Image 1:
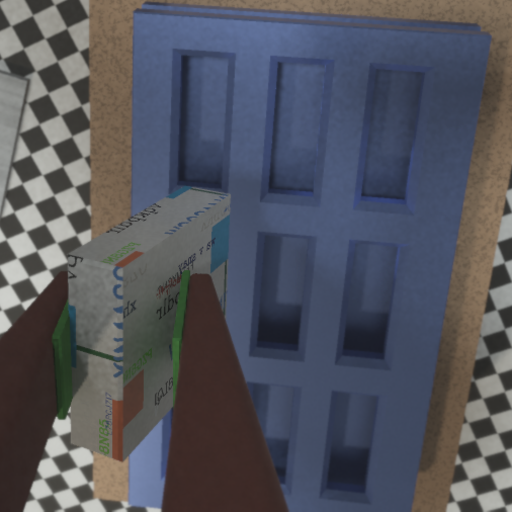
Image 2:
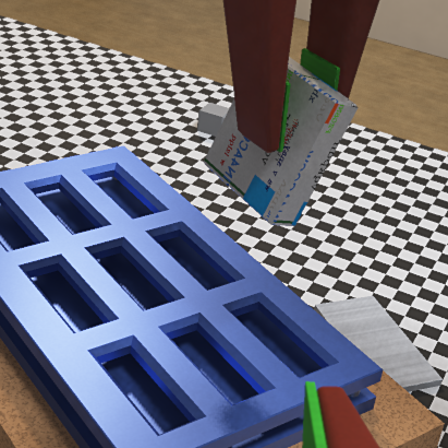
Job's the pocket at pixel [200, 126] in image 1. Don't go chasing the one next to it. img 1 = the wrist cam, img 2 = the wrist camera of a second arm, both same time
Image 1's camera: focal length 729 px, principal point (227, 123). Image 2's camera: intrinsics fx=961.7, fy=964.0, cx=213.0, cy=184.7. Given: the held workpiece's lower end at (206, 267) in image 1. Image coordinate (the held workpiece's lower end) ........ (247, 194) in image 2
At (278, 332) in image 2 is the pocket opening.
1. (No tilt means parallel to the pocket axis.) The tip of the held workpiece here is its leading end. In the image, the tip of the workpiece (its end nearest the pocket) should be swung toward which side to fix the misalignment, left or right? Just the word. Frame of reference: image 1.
left

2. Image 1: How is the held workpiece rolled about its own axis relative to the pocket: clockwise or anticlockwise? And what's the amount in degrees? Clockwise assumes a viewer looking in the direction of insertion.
Anticlockwise, 2°

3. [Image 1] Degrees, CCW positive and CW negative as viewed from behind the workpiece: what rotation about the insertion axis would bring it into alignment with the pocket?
-2°

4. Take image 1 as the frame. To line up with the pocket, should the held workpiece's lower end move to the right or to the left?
Left

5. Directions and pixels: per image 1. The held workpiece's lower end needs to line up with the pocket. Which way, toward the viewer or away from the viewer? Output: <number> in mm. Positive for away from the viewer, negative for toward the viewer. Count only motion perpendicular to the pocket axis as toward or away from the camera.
-14

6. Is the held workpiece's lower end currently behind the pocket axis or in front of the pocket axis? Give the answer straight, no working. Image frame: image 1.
Behind
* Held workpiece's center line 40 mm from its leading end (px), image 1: (96, 359)
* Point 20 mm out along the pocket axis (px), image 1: (190, 153)
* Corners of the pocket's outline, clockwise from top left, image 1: (180, 56), (227, 60), (220, 192), (176, 188)
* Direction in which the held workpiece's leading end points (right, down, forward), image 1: [0.42, -0.20, 0.89]
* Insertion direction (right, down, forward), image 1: [0.09, -0.31, 0.95]
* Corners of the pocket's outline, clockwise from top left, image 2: (230, 306), (259, 296), (330, 360), (300, 372)
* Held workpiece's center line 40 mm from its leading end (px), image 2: (306, 77)
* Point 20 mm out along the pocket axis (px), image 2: (287, 281)
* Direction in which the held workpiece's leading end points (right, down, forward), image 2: [-0.42, 0.85, 0.33]
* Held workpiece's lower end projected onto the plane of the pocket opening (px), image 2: (230, 311)
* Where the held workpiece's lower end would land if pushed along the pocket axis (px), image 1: (225, 185)
